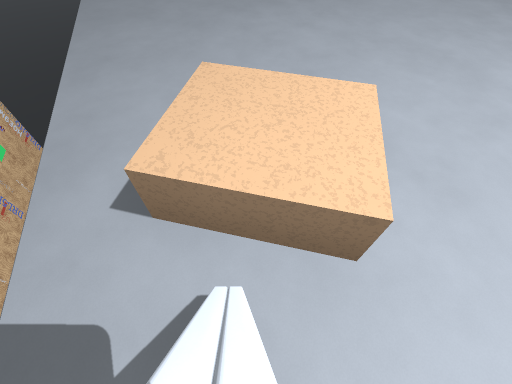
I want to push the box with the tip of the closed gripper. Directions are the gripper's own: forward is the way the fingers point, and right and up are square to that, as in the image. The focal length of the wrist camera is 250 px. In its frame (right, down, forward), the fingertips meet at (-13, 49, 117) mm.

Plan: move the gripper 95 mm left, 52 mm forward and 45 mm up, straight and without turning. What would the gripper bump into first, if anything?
Nothing

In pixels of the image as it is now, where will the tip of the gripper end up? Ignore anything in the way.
(82, 181)

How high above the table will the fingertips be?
16 mm
